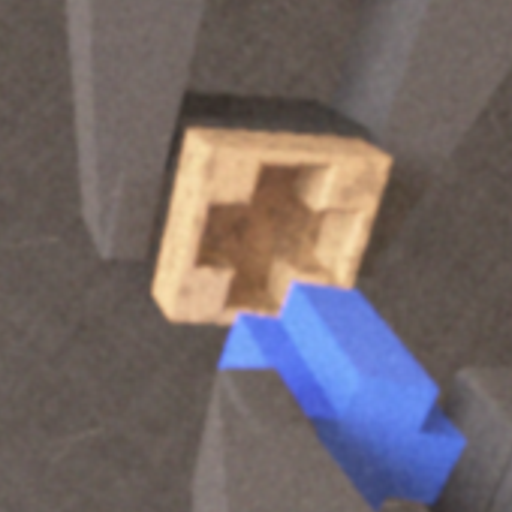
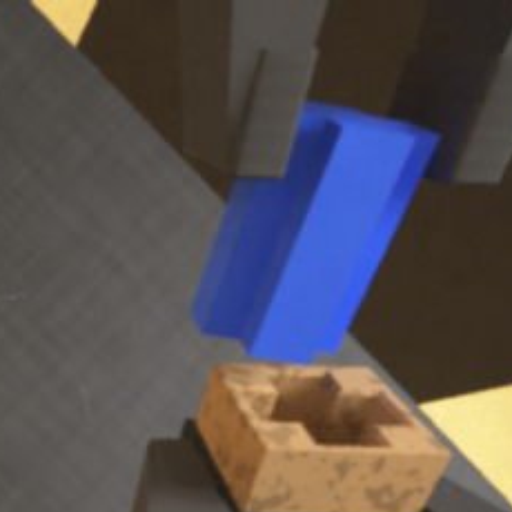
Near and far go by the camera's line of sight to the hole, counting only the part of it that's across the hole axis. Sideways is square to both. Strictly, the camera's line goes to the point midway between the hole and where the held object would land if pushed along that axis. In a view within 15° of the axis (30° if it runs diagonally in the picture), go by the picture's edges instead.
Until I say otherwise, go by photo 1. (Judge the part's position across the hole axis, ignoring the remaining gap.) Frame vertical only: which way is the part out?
Toward the bottom
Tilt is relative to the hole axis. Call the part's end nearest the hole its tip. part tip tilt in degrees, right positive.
5.2
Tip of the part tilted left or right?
Right
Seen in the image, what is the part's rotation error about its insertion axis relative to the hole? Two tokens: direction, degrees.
clockwise 4.1
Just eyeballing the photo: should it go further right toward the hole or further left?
It should go further left.
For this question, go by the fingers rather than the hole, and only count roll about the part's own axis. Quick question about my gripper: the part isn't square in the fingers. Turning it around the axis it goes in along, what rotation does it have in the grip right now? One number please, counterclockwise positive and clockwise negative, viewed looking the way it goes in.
-7.4°
